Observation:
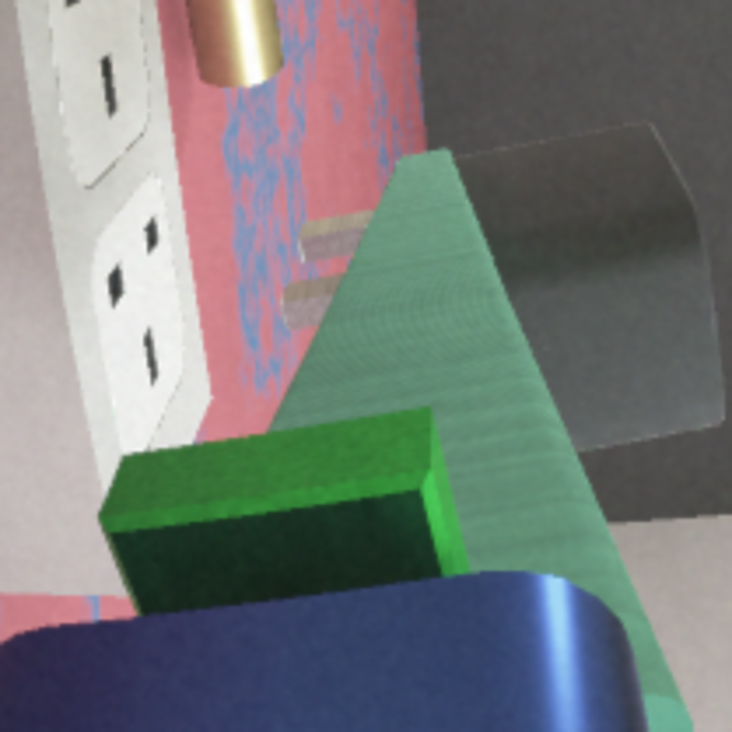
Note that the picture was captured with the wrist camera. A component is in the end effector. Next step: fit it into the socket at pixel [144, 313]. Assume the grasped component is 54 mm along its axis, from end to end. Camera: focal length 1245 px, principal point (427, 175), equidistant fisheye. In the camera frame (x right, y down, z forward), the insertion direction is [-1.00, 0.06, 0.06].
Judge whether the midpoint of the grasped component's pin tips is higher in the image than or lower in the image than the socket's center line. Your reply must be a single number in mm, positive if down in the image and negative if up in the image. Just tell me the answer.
3.9

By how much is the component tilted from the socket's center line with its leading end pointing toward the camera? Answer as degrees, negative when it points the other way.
-1.3

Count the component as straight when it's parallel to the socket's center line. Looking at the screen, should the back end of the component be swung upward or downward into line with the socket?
downward

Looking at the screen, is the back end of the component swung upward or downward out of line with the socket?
upward

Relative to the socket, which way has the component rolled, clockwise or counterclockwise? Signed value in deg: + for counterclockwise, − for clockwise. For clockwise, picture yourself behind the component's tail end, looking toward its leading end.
2.3

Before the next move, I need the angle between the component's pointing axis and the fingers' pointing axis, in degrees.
90.0°

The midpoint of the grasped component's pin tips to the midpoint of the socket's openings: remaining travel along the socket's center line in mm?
29.6 mm

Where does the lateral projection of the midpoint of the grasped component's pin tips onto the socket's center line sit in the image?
(325, 306)

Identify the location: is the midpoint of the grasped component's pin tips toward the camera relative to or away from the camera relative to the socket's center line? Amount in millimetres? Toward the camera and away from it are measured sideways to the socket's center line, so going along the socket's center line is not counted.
Toward, 17.3 mm

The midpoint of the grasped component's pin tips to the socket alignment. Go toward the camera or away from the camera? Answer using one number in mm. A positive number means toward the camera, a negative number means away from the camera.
-17.3

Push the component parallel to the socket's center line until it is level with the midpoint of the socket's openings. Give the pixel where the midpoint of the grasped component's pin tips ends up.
(111, 340)

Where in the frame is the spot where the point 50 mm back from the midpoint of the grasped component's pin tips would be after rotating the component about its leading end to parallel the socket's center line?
(661, 313)

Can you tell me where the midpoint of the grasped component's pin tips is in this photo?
(309, 333)

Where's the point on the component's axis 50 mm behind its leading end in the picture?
(657, 269)
